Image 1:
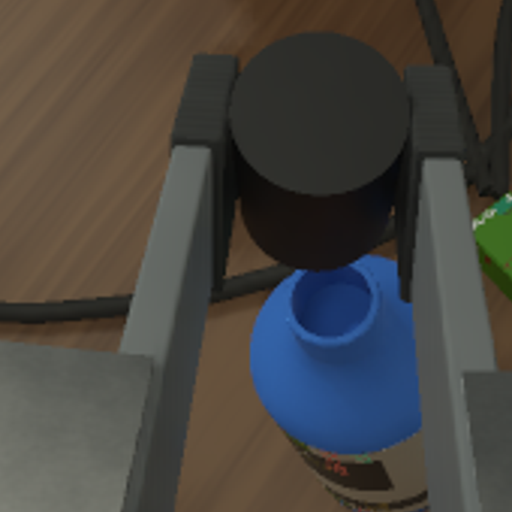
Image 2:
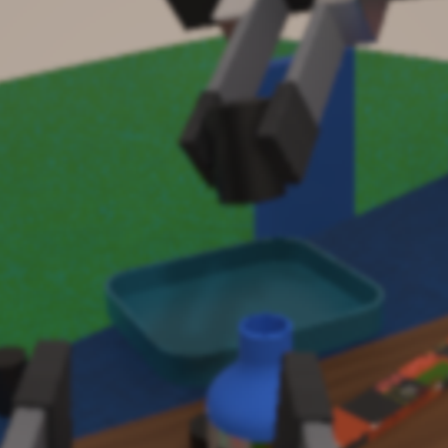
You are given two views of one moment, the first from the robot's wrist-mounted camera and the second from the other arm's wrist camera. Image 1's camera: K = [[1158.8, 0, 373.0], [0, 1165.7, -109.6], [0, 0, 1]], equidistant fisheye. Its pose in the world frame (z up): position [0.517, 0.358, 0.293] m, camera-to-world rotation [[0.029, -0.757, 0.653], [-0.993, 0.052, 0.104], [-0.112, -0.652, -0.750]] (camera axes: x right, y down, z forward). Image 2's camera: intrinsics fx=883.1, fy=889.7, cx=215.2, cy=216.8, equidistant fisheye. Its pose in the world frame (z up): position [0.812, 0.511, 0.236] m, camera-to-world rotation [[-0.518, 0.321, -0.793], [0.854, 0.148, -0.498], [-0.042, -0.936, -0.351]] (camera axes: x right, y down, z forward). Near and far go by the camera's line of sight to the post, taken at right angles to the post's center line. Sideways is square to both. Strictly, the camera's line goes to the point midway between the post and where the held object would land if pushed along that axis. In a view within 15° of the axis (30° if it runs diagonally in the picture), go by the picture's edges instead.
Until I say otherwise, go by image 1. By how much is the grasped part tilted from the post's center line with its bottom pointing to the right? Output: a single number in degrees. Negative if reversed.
-8

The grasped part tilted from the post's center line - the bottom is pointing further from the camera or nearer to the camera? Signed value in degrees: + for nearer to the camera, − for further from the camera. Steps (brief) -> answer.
Bottom at [315, 200]
20 mm back along its center line: [318, 143]
If it were straight, that would be at [291, 131]
The difference has a component of 18.7 px nearer to the camera
At about 6.81 px/mm, that's 18.7 / 6.81 = 2.7 mm
Its back end leans asin(2.7 / 20) = 8° that way, so its bottom points further from the camera
Answer: -8

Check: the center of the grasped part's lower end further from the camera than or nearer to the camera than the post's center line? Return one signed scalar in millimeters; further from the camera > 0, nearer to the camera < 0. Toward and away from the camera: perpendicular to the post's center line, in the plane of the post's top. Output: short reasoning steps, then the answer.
Image 1: bottom at [315, 200], post at [331, 299]
Image 2: bottom at [252, 197], post at [265, 324]
Let g be the gap along the axis, d the offset away from image 1's camera, and s the offset to the right in image 1
s ≈ 3.3 mm
In image 1 it looks 13.9 mm out along the axis: 0.38 g + 0.92 d - 0.02 s = 13.9
In image 2 it looks 38.8 mm out along the axis: 0.89 g - 0.46 d + 0.06 s = 38.8
Solving: g = 42.2 mm, d = -2.3 mm
Answer: -2.3
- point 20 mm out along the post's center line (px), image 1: [313, 255]
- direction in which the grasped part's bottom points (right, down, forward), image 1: [-0.06, 0.59, 0.80]
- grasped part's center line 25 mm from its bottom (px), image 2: [240, 117]
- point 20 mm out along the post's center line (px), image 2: [263, 268]
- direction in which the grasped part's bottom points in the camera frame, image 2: [0.15, 0.97, 0.20]
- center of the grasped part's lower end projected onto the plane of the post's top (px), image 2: [255, 321]
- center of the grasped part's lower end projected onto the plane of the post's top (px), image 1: [353, 305]
